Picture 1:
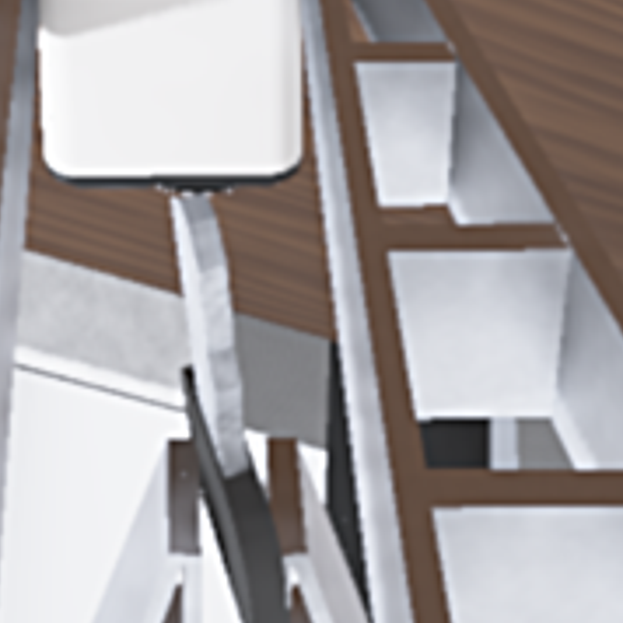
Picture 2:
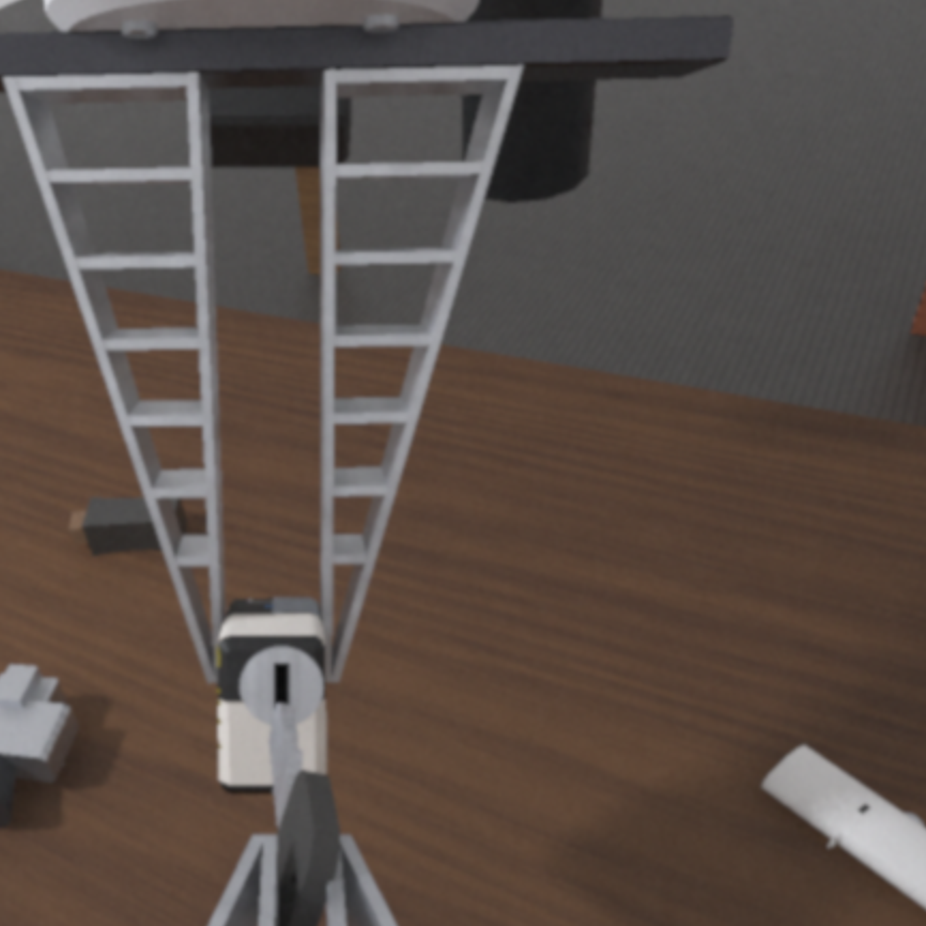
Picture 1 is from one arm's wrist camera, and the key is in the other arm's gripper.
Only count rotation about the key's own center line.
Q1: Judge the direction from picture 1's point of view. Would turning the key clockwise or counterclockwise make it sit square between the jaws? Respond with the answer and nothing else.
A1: clockwise
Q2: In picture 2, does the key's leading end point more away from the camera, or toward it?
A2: away
